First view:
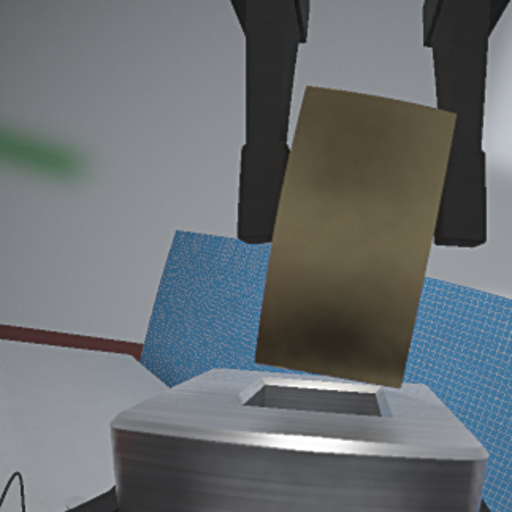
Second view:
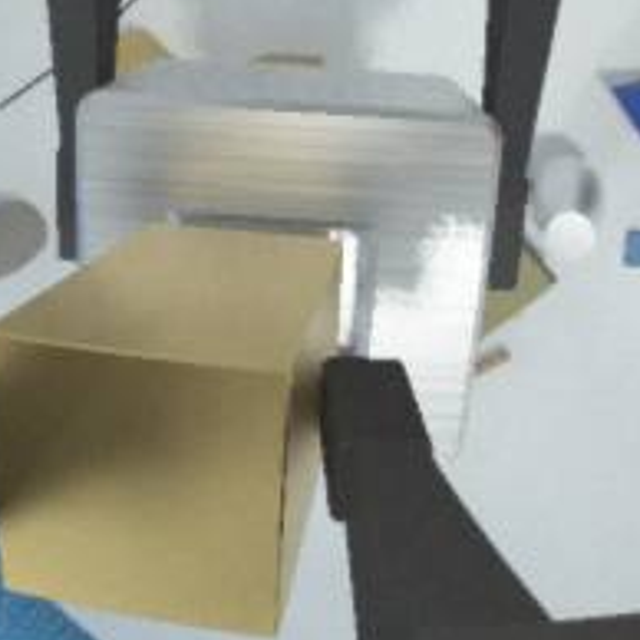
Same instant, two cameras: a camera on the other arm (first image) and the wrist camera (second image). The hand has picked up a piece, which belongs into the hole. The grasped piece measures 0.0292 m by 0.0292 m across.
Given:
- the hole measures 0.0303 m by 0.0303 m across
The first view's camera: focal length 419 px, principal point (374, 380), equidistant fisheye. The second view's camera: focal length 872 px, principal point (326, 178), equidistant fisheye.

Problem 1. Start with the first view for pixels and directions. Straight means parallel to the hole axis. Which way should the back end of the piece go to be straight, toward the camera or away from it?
Away from the camera, by 6°.
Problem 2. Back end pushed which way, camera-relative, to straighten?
Away from the camera.
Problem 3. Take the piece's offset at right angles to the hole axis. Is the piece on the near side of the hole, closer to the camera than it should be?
Yes
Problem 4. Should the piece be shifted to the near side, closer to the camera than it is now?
No
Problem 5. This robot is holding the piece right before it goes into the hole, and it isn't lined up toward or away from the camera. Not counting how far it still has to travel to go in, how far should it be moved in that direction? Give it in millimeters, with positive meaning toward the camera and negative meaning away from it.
-2.3 mm
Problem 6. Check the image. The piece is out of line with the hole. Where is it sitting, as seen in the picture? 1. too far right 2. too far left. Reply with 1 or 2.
1
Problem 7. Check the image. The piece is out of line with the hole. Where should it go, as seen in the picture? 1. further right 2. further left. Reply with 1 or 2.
2
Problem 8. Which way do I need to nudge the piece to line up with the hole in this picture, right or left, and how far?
Left, 3.2 mm
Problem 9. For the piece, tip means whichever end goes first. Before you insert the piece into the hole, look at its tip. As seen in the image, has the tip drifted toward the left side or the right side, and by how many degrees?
The left side, 5 degrees
